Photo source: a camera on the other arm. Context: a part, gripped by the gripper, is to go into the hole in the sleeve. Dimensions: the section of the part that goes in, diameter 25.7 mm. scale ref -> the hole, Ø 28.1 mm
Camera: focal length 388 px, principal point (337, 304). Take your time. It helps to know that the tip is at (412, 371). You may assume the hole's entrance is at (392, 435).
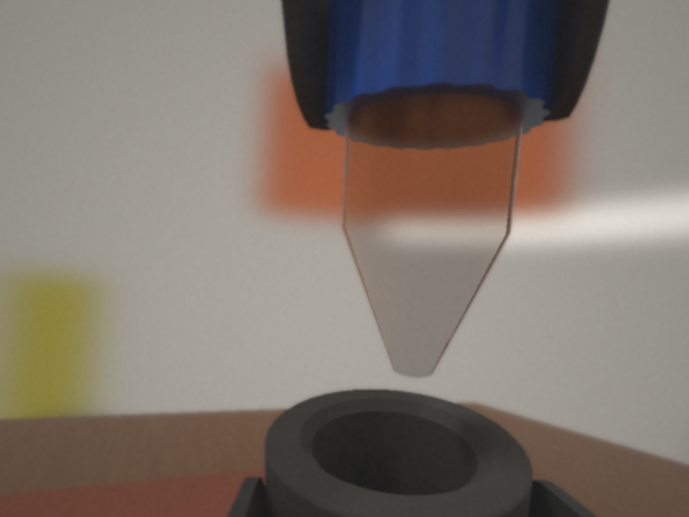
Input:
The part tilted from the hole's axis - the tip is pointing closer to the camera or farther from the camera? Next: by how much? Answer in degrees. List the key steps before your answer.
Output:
Tip at (412, 371)
50 mm back along its center line: (435, 46)
If it were straight, that would be at (435, 46)
The difference has a component of 0.0 px closer to the camera
At about 3.38 px/mm, that's 0.0 / 3.38 = 0.0 mm
Its rear end leans asin(0.0 / 50) = 0° that way
=> 0°
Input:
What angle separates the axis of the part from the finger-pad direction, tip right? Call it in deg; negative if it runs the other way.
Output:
0
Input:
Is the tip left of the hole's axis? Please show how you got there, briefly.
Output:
Tip at (412, 371), hole at (392, 435)
Gap along the axis ≈ 11.7 mm
Pushed straight in, it lands at (408, 436)
Its miss has a component of 15.3 px right
Scale that way ≈ 5.89 px/mm
Offset = 15.3 / 5.89 = 2.6 mm
=> no
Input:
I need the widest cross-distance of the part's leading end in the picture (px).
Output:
39 px
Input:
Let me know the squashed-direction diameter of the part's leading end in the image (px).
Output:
12 px
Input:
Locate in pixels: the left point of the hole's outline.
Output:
(314, 425)
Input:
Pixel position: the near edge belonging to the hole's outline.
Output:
(387, 484)
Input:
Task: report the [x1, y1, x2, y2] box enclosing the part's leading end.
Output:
[393, 365, 432, 377]
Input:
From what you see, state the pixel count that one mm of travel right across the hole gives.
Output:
5.9
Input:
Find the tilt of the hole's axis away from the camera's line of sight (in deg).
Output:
63°
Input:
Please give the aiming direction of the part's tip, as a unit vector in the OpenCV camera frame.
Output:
[-0.04, 0.99, 0.16]
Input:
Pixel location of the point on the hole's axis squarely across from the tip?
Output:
(397, 370)
